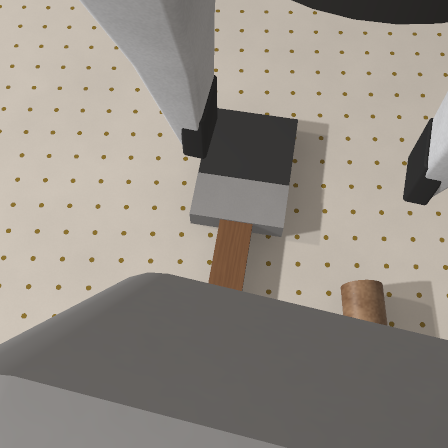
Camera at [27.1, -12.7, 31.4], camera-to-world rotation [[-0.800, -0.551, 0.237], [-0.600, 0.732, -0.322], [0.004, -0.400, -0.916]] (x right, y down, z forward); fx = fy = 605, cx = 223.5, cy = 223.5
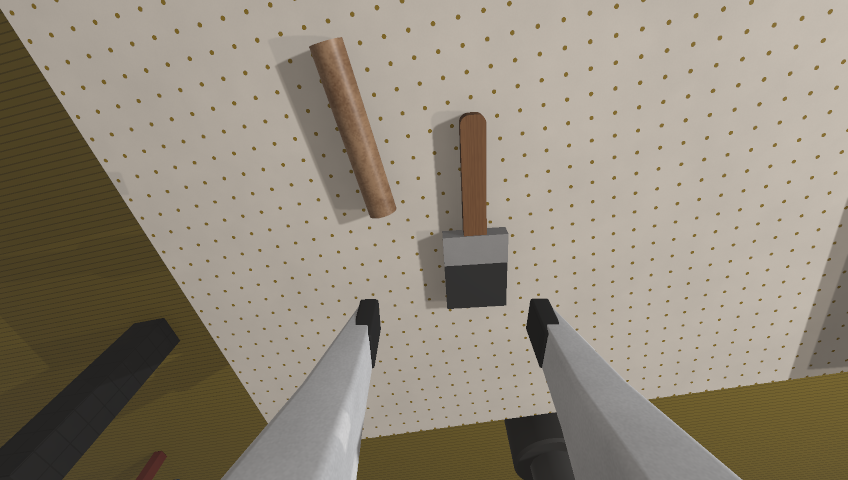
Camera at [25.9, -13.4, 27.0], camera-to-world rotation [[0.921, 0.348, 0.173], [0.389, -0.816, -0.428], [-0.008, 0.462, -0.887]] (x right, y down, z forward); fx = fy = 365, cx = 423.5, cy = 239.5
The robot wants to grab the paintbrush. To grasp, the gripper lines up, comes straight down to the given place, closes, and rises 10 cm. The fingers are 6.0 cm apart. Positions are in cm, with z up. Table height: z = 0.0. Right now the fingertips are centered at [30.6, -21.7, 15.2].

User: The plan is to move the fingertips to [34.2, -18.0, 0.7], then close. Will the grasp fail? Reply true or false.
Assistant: true

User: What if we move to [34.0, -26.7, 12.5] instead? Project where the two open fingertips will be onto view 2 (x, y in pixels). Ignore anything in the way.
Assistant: [413, 368] and [523, 368]

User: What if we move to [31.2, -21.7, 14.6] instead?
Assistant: [395, 309] and [536, 308]

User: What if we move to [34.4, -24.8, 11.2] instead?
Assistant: [434, 330] and [541, 330]

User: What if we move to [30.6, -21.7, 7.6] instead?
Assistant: [394, 231] and [496, 231]

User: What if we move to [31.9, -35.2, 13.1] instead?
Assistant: [331, 457] and [427, 457]

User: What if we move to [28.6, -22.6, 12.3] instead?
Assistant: [341, 275] and [466, 275]

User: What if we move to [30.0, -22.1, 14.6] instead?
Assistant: [364, 306] and [506, 305]

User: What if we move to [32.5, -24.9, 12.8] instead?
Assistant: [399, 342] and [517, 341]
